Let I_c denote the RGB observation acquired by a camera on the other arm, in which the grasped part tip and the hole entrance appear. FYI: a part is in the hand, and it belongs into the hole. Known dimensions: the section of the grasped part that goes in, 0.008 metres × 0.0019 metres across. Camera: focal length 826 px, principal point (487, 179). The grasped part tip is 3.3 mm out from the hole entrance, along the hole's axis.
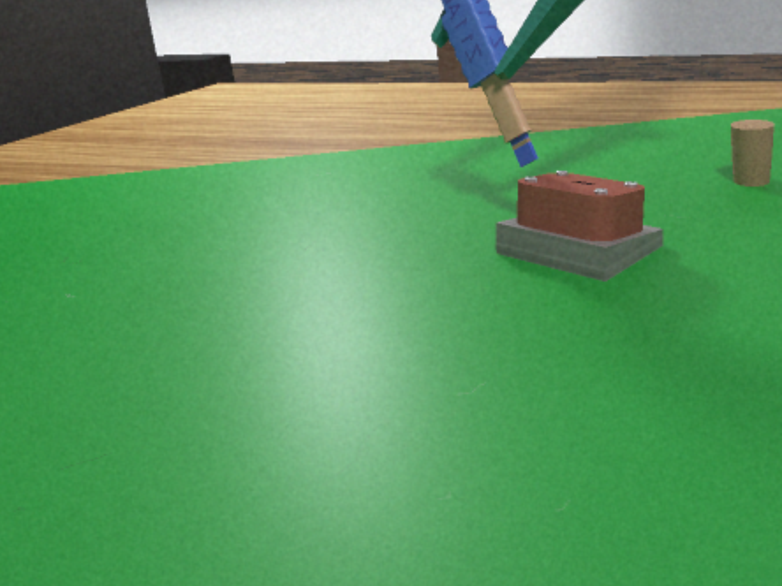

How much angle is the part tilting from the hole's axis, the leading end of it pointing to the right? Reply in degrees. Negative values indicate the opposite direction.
25

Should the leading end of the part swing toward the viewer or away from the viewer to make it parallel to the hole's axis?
away

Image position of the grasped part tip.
(529, 163)

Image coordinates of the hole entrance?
(583, 182)

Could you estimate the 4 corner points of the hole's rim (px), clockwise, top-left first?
(571, 181), (575, 180), (596, 184), (591, 185)

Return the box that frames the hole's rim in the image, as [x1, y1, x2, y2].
[571, 180, 596, 185]

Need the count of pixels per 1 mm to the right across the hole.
2.9

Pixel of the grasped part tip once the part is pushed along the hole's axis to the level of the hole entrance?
(529, 171)

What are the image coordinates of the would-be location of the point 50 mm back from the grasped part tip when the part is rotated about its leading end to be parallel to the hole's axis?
(533, 25)
